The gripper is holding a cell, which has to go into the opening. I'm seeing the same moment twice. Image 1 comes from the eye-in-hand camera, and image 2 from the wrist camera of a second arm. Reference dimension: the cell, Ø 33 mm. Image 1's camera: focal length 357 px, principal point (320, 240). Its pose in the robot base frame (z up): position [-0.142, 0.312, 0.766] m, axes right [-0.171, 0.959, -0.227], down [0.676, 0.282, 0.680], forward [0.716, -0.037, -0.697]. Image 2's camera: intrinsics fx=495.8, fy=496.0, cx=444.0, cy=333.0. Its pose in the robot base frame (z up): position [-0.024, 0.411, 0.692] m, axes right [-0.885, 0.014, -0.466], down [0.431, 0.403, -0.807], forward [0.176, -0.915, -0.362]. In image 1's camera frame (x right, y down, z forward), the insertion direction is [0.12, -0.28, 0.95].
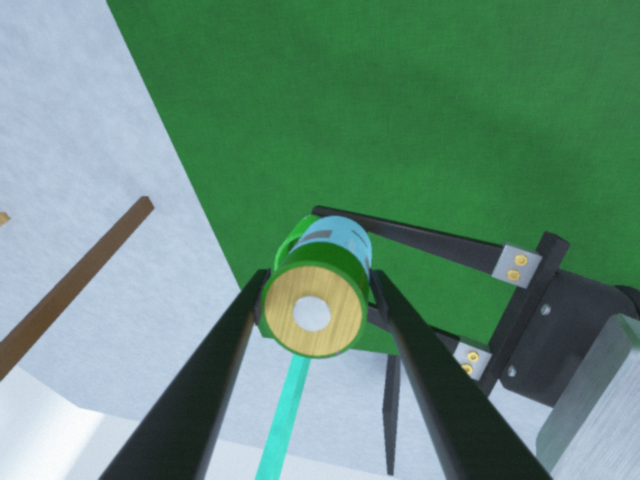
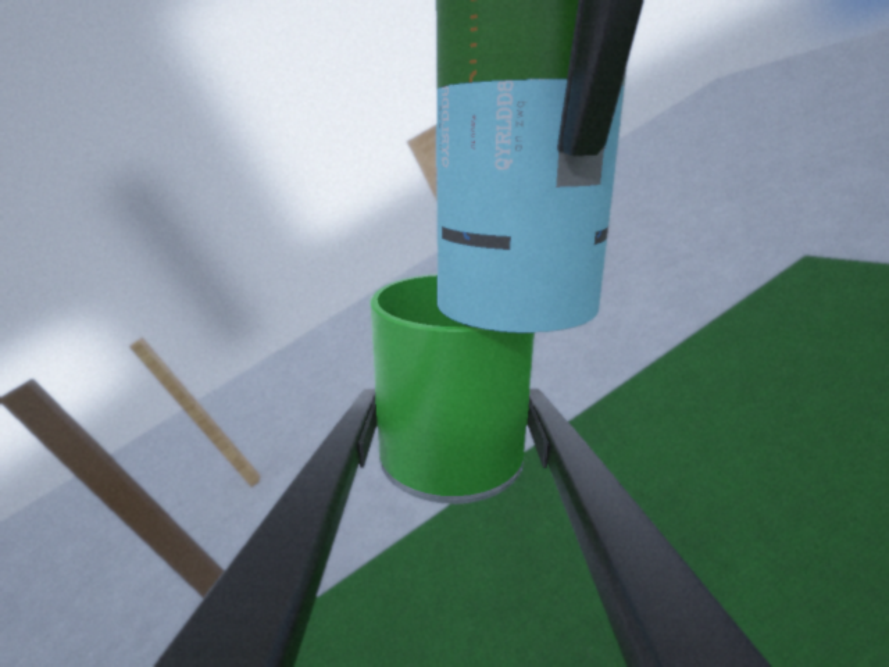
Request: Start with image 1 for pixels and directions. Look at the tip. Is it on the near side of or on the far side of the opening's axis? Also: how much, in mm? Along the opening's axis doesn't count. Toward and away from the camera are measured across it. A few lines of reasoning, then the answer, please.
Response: Image 1: tip at (335, 250), opening at (312, 269)
Image 2: tip at (516, 305), opening at (453, 297)
Let g be the gap along the axis, d the offset away from image 1's camera, and s the offset to the right in image 1
s ≈ 7.9 mm
In image 1 it looks -12.1 mm out along the axis: 0.38 g + 0.92 d - 0.06 s = -12.1
In image 2 it looks -1.5 mm out along the axis: 0.94 g - 0.33 s = -1.5
Solving: g = 1.2 mm, d = -13.1 mm
Answer: 13.1 mm to the near side

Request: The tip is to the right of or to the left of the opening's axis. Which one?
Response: Right

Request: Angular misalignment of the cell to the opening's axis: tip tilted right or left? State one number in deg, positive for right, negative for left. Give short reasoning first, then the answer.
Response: Tip at (335, 250)
50 mm back along its center line: (318, 296)
If it were straight, that would be at (324, 297)
The difference has a component of 6.0 px left
At about 3.02 px/mm, that's 6.0 / 3.02 = 2.0 mm
Its rear end leans asin(2.0 / 50) = 2° that way, so its tip points right
Answer: +2
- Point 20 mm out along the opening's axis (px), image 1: (305, 286)
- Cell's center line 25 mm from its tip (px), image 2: (523, 180)
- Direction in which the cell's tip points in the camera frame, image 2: [0.00, 0.93, 0.37]
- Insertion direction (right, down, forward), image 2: [-0.01, 0.92, 0.40]
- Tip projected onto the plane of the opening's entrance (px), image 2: (516, 310)
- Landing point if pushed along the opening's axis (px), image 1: (336, 249)

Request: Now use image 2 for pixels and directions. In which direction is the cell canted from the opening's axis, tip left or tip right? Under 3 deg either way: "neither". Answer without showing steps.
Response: neither

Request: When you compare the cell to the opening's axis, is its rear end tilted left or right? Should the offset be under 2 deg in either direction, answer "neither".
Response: neither
